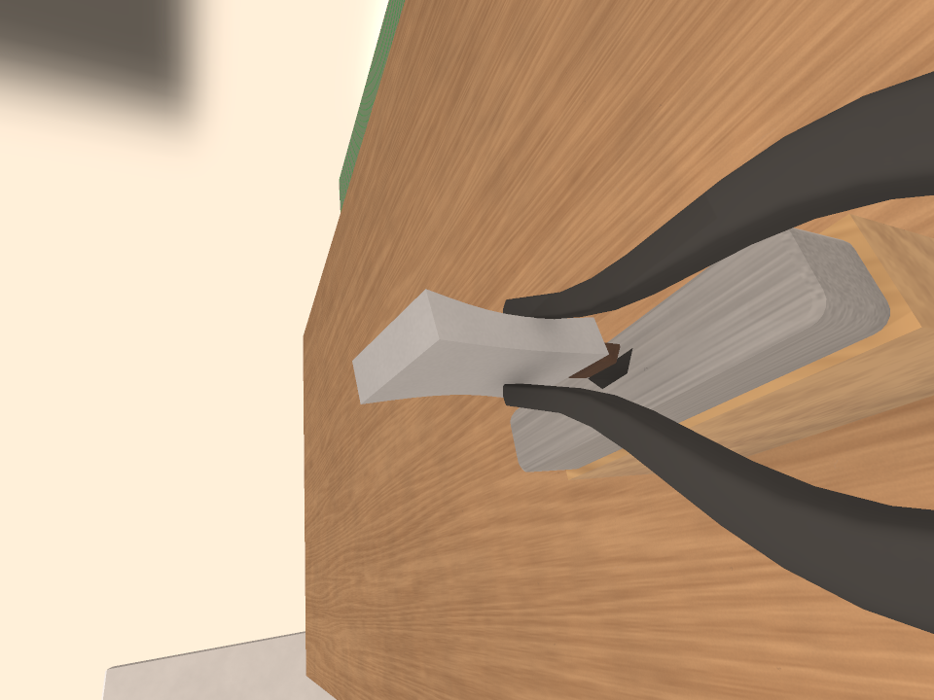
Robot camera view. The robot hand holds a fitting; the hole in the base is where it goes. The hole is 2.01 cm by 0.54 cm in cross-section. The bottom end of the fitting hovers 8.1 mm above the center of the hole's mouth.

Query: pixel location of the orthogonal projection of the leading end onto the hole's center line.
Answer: x=588, y=371
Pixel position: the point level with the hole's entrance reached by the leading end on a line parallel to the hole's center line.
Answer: x=624, y=365
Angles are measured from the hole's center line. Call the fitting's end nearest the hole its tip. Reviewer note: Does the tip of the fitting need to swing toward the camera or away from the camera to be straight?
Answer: The tip needs to swing 15° toward the camera.
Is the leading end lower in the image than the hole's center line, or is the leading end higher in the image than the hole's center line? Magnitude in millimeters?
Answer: Higher, 2.1 mm
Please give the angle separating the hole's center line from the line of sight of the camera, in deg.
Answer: 48 degrees
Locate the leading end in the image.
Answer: x=600, y=364
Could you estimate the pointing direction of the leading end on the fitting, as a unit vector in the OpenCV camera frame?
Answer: [0.76, 0.05, 0.65]
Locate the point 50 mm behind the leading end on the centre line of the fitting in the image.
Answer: x=455, y=355
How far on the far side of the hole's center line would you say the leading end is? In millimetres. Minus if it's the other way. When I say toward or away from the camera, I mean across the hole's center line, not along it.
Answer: -4.7
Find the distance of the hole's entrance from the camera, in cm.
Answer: 14.4 cm
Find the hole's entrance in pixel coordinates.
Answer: x=611, y=372
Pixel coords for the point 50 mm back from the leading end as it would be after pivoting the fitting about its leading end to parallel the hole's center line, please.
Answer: x=423, y=355
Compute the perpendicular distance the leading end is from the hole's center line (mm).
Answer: 5.2 mm
